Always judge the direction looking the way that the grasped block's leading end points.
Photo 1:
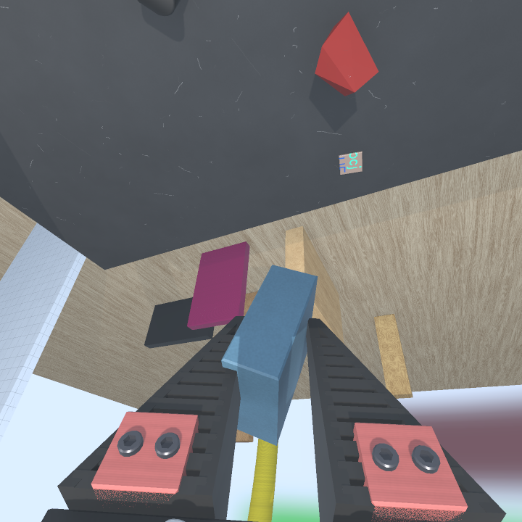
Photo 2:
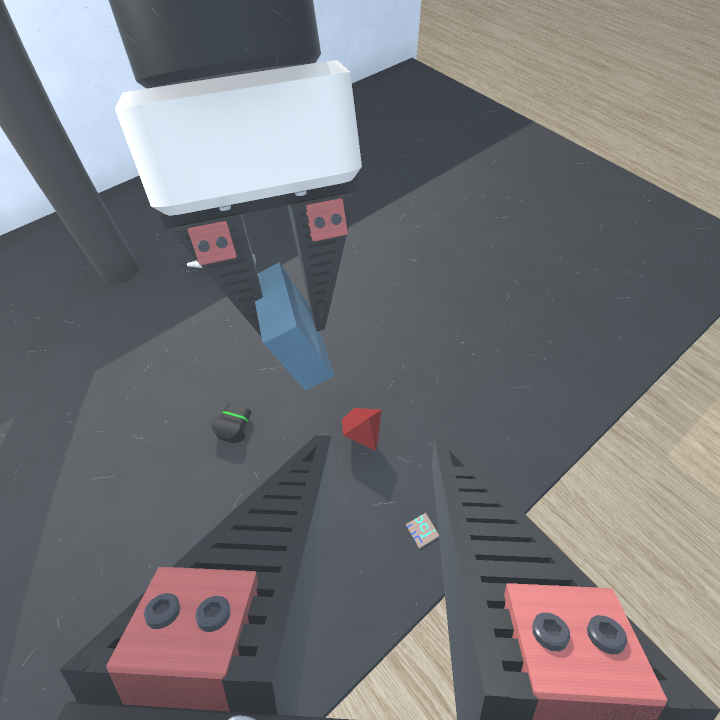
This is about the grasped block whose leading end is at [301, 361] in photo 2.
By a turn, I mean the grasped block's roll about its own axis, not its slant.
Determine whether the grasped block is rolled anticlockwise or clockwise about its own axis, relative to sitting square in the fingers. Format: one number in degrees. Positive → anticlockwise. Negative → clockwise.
-18

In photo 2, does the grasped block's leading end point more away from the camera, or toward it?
toward

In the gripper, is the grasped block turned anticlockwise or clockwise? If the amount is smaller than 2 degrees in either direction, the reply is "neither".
clockwise
